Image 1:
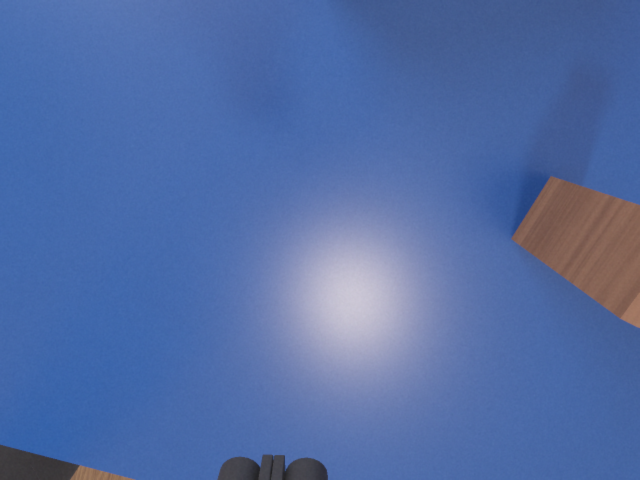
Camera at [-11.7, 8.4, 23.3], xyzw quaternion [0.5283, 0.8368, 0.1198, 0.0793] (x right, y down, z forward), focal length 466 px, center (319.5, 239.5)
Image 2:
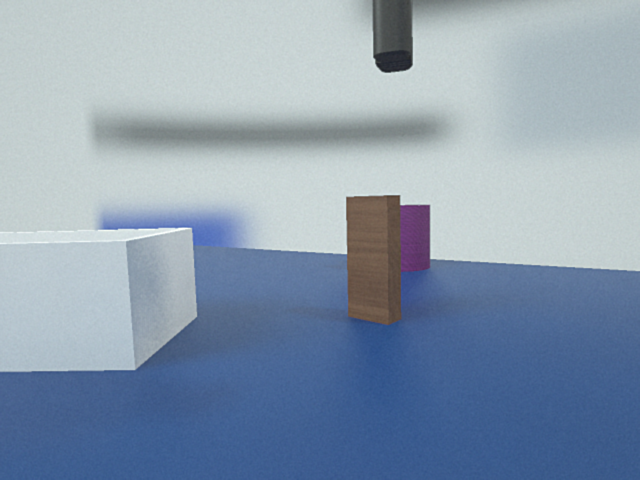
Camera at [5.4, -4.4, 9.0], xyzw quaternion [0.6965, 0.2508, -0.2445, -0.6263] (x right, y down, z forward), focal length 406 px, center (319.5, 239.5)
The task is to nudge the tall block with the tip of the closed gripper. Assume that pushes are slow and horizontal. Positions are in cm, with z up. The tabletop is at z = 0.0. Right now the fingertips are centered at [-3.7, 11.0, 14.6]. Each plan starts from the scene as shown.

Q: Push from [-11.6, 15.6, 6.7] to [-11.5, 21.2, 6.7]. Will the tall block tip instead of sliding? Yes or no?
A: Yes

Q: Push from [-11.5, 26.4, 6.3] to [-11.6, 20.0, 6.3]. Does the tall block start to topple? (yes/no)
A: yes
